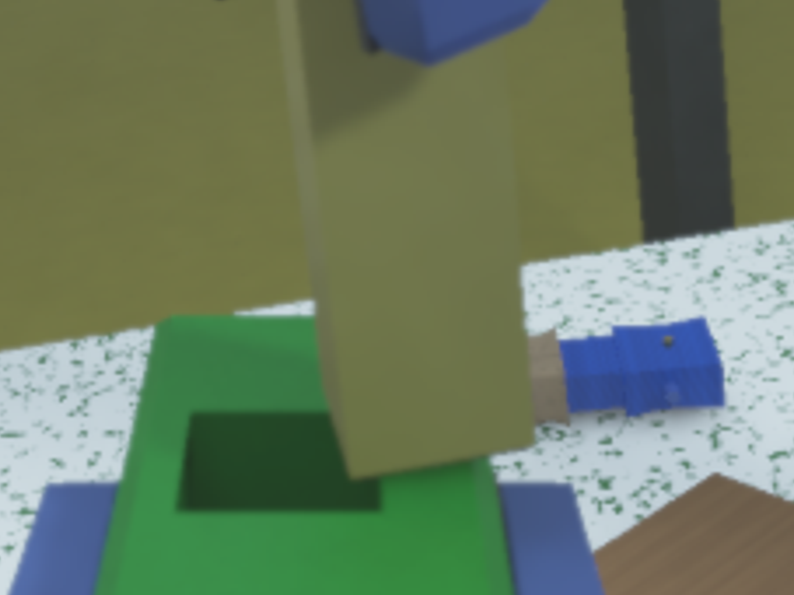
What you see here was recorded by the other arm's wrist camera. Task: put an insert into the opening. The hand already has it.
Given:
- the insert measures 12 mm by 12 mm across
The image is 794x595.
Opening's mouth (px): x=281, y=460
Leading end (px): x=425, y=423
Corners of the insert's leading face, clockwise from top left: x=333, y=397, x=485, y=371, x=524, y=450, x=359, y=480
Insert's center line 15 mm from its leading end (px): x=405, y=218
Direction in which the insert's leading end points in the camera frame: [0.10, 0.94, 0.33]
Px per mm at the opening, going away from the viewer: 7.7
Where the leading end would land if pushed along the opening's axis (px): x=425, y=445
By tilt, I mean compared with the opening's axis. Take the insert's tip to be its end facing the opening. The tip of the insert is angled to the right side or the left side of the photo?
It is angled to the right side.
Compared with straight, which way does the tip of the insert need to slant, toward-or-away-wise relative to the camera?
Toward the camera
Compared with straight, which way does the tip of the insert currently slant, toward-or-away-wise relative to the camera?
Away from the camera
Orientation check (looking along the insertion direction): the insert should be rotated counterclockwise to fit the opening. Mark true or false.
False
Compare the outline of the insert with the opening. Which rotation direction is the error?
Counterclockwise
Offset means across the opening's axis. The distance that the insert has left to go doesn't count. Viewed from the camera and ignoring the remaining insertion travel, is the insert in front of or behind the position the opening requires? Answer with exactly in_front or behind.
behind
